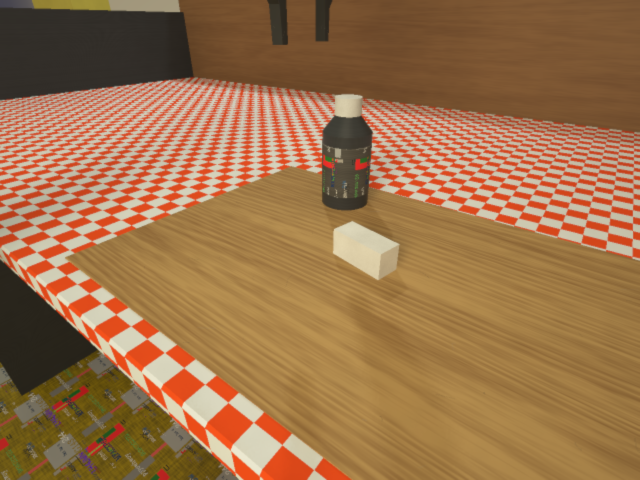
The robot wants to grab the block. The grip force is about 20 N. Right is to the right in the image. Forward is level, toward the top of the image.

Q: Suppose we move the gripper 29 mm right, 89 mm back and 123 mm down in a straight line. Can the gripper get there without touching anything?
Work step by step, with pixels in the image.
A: Path of the gripper's tip: [303, 42] to [336, 215]
Height above the table: 164 mm to 41 mm
Nothing is in the way.
Answer: Yes.
